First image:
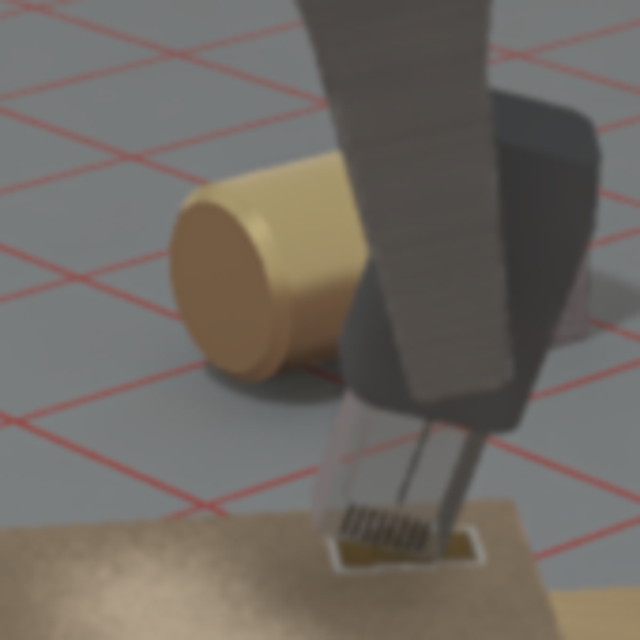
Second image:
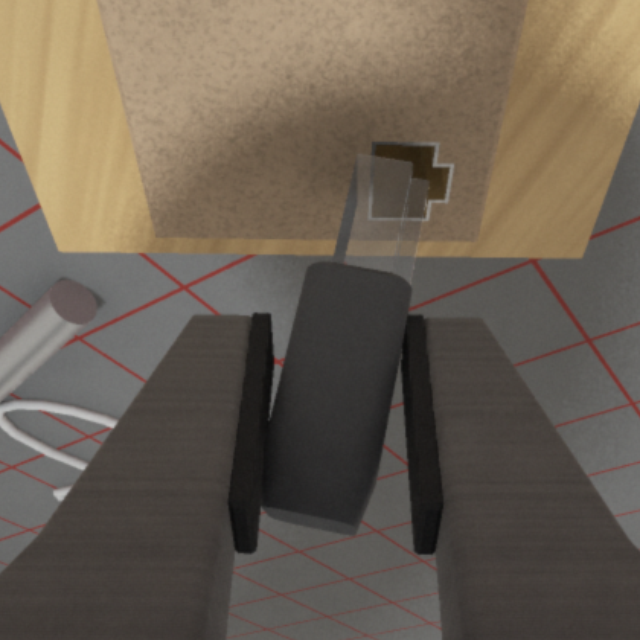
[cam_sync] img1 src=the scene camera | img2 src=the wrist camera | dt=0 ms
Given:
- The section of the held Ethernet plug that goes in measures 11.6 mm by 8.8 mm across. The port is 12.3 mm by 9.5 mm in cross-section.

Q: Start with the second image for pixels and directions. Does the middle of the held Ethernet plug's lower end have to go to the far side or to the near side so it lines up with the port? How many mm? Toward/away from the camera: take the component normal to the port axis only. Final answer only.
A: 3 mm to the far side
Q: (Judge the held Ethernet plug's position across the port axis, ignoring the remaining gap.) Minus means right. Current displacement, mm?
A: 2 mm
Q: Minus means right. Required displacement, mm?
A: -2 mm
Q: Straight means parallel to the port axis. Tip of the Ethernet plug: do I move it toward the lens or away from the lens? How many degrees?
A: Away from the lens, 17°
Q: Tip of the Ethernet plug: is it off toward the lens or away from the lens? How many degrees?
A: Toward the lens, 17°
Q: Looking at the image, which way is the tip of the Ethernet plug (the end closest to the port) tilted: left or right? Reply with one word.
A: right
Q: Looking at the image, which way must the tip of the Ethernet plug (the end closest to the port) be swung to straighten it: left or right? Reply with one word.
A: left
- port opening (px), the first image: [405, 549]
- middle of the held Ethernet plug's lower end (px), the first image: [374, 528]
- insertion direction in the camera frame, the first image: [0.02, 0.89, 0.45]
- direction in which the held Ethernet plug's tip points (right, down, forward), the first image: [-0.31, 0.77, 0.56]
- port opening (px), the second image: [401, 183]
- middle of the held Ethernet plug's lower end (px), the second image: [384, 182]
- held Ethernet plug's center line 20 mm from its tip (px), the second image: [351, 333]
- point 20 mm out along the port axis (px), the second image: [409, 303]
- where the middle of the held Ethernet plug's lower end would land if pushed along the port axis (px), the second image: [383, 164]
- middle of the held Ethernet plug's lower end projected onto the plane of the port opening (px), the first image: [375, 563]
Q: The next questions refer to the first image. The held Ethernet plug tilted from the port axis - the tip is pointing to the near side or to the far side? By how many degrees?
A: 10° to the far side
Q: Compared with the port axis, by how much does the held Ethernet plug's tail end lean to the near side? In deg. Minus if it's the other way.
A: 10
